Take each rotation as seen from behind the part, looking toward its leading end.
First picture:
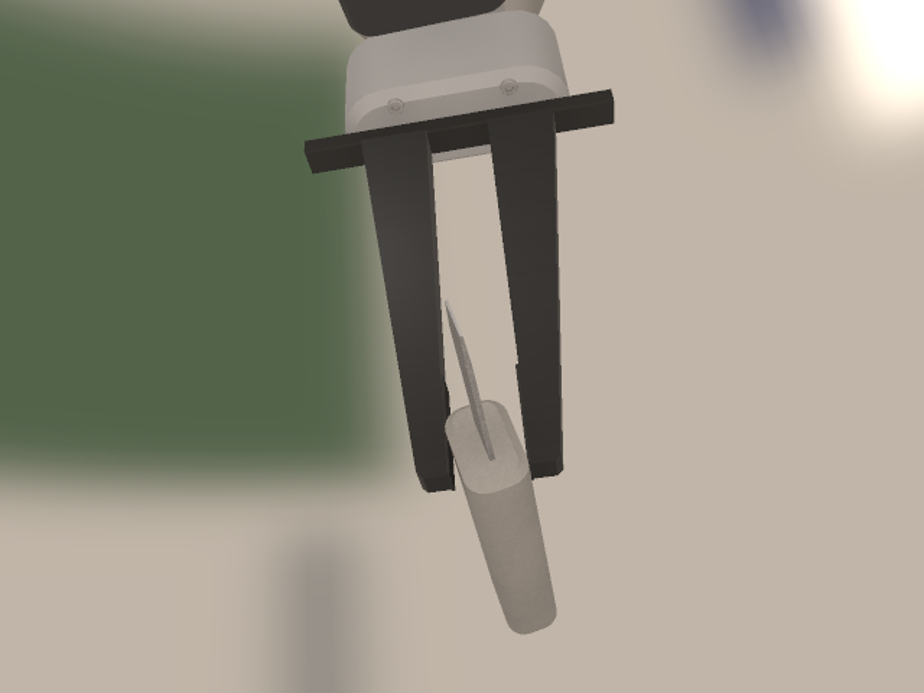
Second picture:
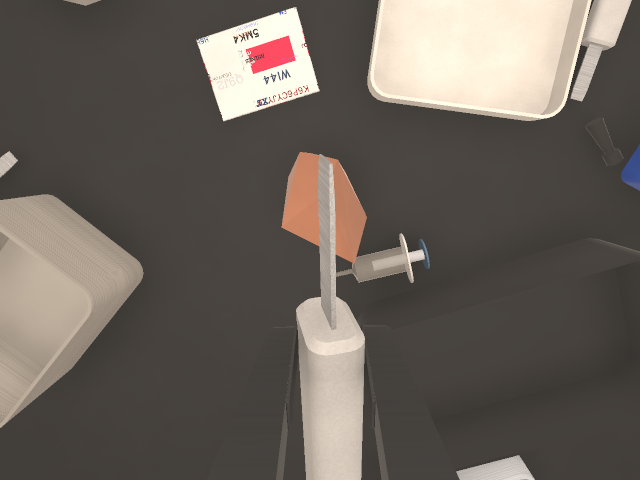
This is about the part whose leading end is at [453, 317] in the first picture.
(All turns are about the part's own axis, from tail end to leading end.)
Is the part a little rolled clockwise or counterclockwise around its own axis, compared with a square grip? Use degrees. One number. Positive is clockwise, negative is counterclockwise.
14
